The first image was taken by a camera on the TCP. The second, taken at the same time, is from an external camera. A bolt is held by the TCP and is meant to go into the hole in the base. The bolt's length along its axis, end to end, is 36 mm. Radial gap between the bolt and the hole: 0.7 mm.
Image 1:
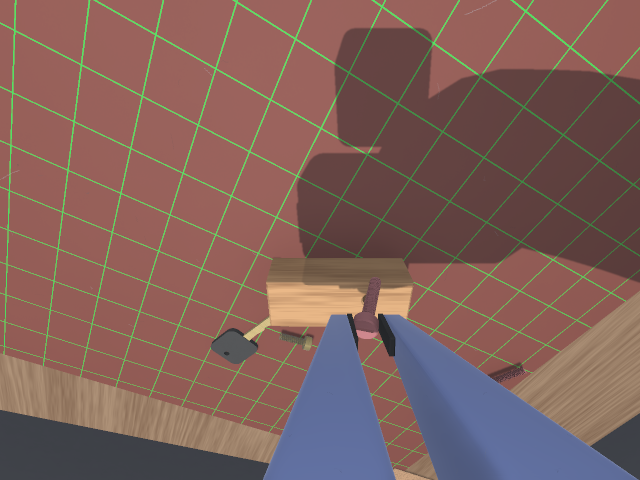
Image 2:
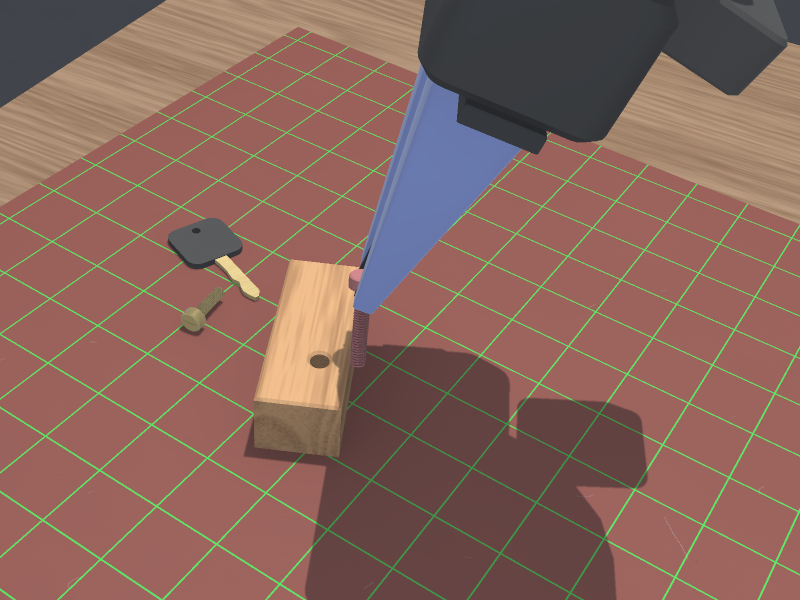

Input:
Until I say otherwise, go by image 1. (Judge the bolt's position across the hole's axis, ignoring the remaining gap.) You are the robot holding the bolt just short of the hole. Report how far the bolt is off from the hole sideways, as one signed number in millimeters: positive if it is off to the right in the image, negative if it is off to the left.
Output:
+6 mm
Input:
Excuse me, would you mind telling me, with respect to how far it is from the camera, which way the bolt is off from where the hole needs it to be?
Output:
Too near the camera
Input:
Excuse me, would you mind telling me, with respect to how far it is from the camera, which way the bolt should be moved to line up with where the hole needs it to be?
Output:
Farther from the camera
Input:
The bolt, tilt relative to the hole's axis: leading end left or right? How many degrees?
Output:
16° right
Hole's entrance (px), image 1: (369, 300)
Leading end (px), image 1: (375, 281)
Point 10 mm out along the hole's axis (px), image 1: (372, 312)
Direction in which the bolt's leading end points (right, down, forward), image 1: [0.29, -0.45, 0.84]
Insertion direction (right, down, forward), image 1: [0.00, -0.47, 0.88]
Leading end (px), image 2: (357, 363)
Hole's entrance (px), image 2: (319, 359)
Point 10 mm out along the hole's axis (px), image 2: (320, 340)
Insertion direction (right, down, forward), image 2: [-0.07, 0.74, 0.66]
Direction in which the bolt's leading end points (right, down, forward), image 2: [-0.09, 0.90, 0.42]
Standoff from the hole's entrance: 2 mm
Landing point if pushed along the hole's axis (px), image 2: (357, 367)
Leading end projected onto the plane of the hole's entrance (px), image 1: (375, 279)
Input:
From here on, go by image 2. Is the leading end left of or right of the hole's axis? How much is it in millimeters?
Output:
14 mm right
